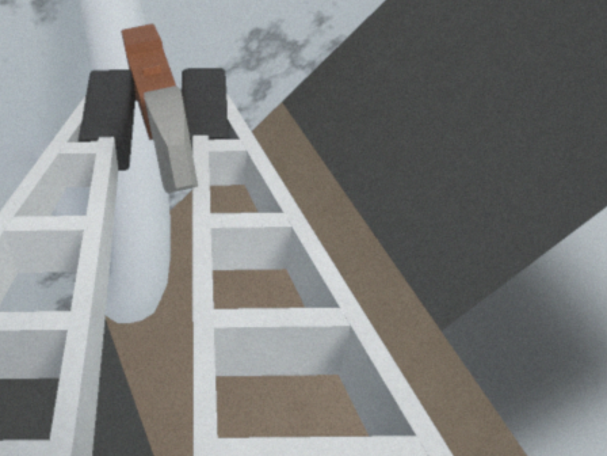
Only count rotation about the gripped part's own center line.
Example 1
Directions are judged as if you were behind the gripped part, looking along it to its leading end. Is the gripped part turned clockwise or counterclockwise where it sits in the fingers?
Counterclockwise
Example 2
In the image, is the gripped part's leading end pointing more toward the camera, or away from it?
Away
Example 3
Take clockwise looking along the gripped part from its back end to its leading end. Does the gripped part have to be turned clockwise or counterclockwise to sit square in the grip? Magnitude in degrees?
9 degrees clockwise
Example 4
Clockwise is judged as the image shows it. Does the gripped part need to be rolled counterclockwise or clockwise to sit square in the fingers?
Clockwise
